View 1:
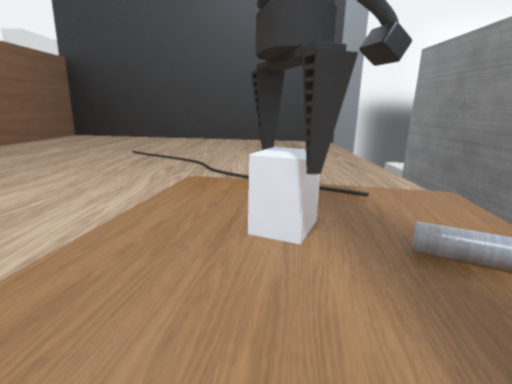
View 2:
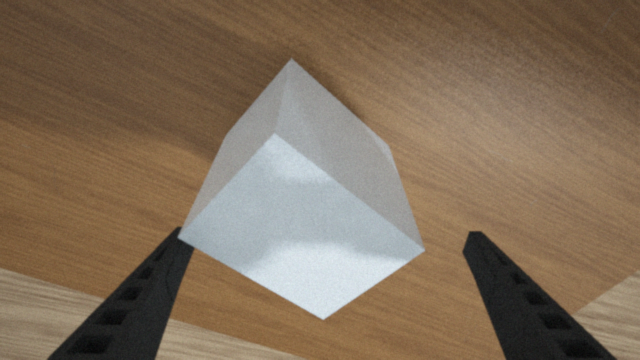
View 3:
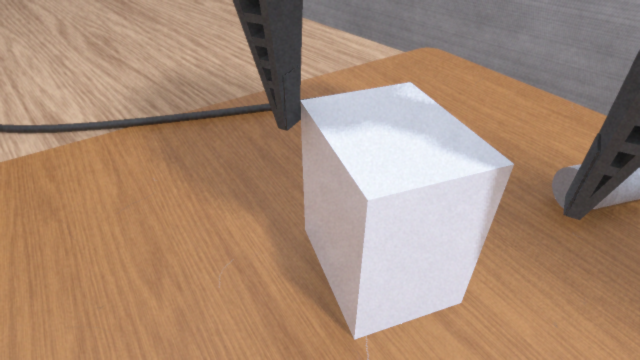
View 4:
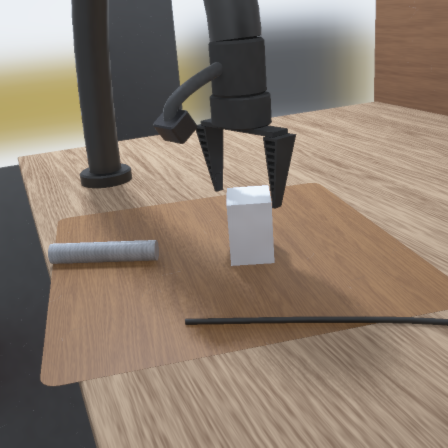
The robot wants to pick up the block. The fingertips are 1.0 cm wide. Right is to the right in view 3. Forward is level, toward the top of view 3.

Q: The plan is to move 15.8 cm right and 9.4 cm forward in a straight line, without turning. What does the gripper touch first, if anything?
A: The block
